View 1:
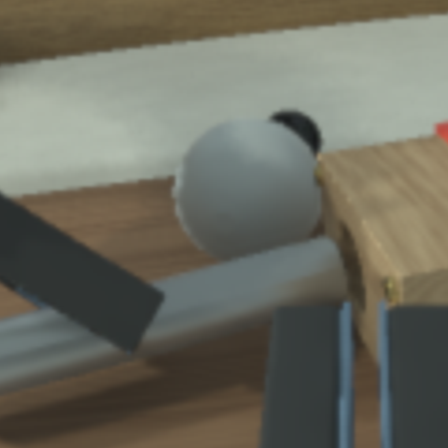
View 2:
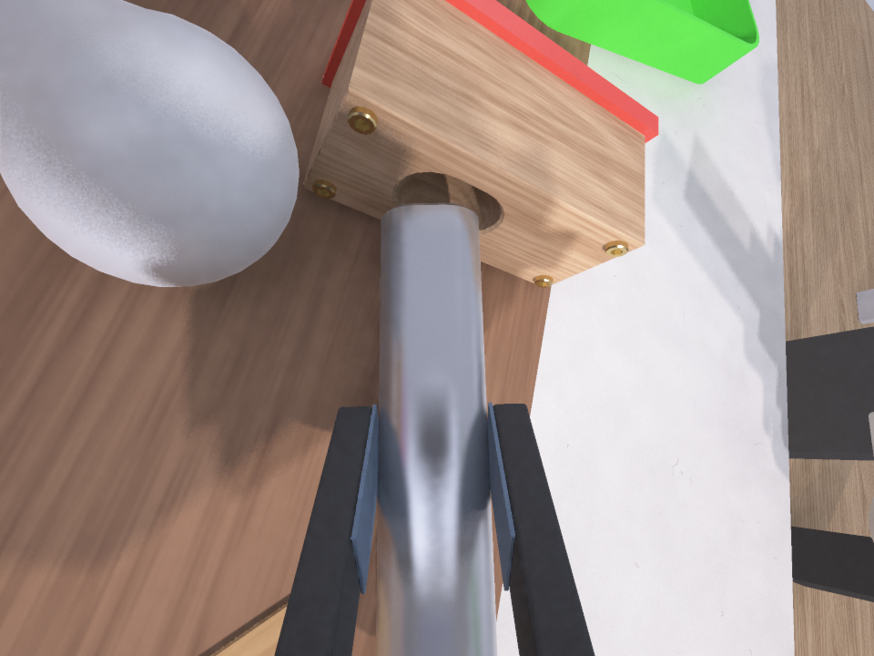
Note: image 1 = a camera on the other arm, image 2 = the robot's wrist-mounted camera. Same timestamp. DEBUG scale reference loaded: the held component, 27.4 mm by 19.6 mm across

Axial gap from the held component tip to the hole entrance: 4.6 mm
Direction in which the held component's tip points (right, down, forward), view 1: [0.90, -0.21, 0.39]
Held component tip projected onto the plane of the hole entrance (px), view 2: [432, 204]
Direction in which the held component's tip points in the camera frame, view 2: [-0.02, -0.97, 0.24]
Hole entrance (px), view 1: [350, 267]
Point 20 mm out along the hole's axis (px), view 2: [438, 270]
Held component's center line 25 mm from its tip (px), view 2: [431, 303]
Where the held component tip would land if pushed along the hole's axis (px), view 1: [347, 266]
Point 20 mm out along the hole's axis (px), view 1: [282, 279]
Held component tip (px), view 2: [429, 218]
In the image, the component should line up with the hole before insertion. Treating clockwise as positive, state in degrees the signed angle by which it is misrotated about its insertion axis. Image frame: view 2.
-29°
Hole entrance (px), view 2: [448, 207]
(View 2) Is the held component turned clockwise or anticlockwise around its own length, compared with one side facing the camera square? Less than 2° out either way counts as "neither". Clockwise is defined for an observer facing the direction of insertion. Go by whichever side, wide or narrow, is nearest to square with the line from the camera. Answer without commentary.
neither
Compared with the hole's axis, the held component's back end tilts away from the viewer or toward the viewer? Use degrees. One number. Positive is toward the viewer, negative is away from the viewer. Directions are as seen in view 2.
-4
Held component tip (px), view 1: [332, 269]
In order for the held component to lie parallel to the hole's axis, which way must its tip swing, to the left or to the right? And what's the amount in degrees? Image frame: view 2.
10° right
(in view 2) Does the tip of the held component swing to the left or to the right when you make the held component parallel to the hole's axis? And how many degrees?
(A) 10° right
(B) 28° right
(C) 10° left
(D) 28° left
A
